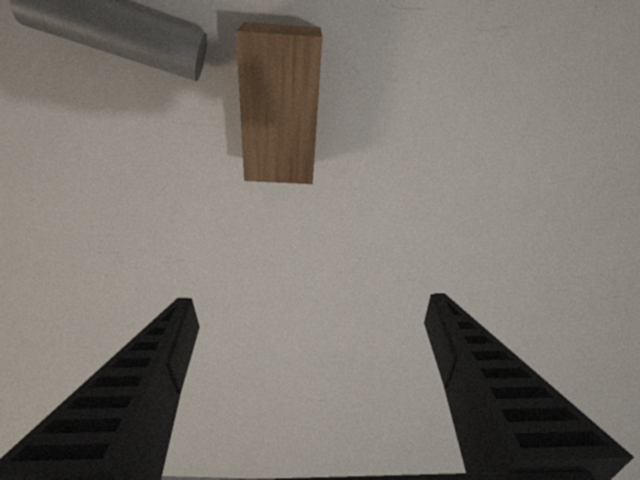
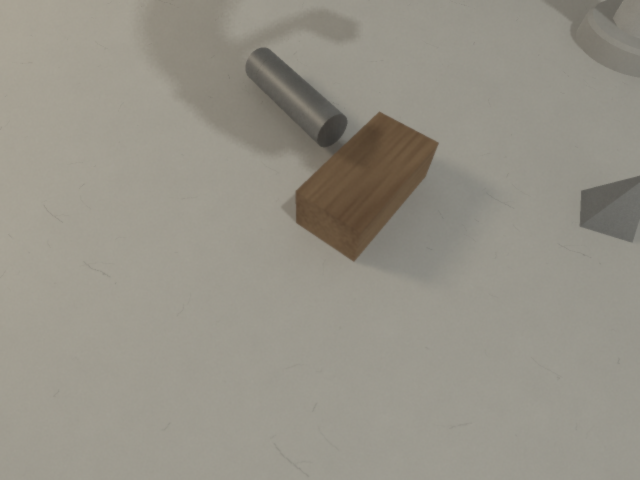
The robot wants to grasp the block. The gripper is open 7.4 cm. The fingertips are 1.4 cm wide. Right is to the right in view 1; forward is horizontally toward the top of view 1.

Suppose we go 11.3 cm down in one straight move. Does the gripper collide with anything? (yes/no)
no
